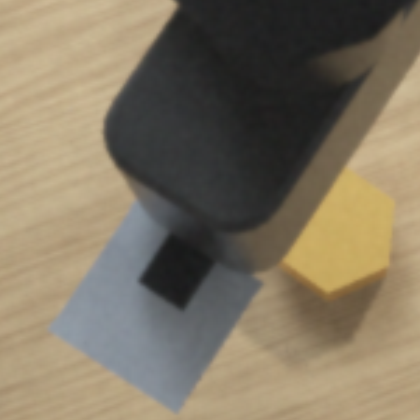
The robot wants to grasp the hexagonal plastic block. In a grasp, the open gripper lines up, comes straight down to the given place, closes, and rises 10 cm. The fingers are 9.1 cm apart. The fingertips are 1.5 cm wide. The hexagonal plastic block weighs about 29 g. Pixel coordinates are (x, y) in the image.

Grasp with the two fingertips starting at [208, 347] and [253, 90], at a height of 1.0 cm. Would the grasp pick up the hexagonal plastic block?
No.
